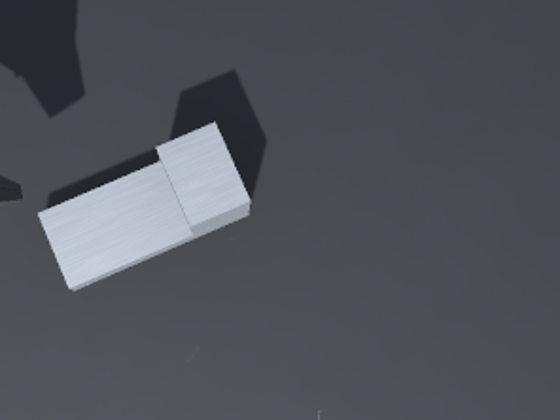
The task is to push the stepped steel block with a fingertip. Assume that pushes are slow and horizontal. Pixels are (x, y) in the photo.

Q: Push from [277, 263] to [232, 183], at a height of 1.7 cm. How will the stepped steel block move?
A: It slides, and turns counterclockwise by about 25° (seen from above).
